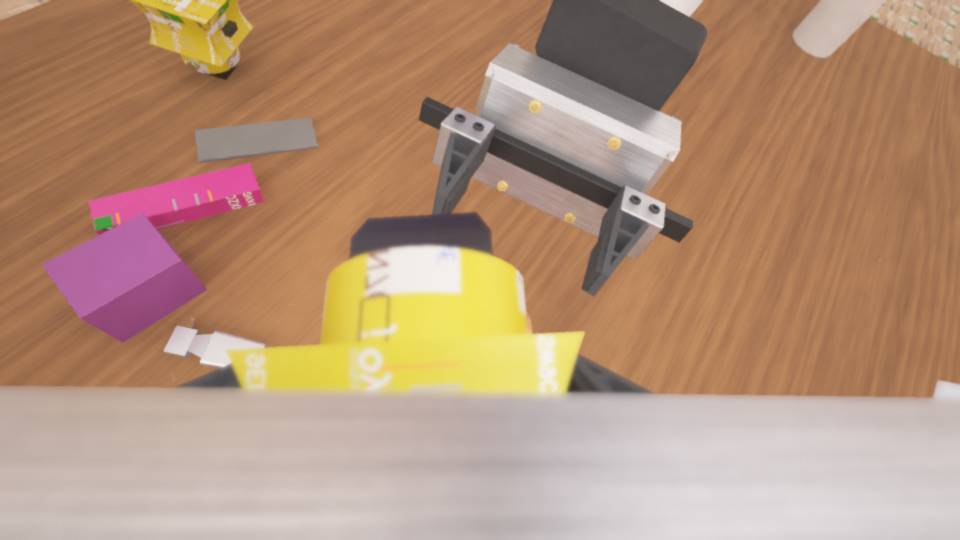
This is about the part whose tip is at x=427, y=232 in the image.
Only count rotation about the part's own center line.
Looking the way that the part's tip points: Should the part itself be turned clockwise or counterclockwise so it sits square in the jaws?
Clockwise
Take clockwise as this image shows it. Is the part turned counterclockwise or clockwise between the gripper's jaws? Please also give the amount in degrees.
8.2° counterclockwise
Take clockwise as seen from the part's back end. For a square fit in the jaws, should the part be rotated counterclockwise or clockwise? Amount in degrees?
8.2° clockwise
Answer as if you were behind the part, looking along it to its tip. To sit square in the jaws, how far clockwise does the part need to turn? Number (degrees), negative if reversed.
8.2
